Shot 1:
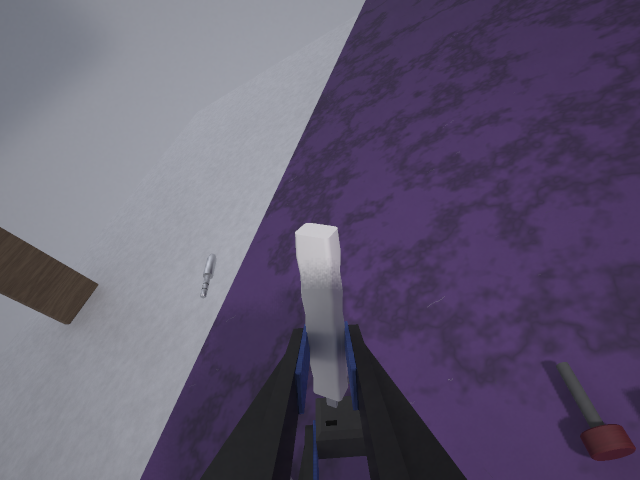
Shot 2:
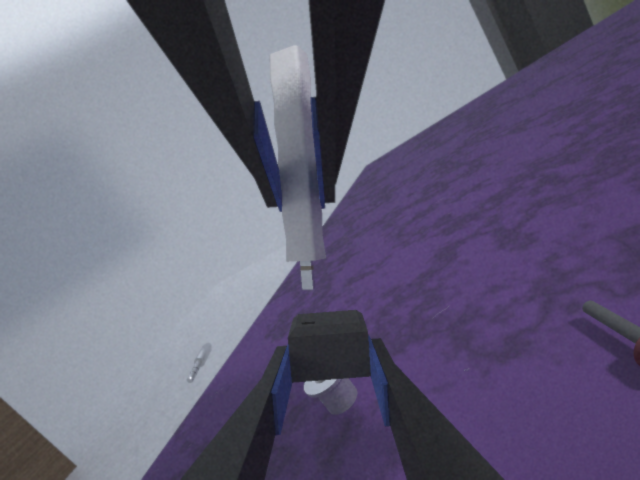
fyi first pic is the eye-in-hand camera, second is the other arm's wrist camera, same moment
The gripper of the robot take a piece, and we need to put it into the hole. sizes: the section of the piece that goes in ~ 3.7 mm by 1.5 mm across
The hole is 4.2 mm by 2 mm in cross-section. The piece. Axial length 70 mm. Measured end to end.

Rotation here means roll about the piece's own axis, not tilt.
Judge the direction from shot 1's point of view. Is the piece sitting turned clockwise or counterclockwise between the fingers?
Clockwise
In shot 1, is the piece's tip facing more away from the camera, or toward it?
Away
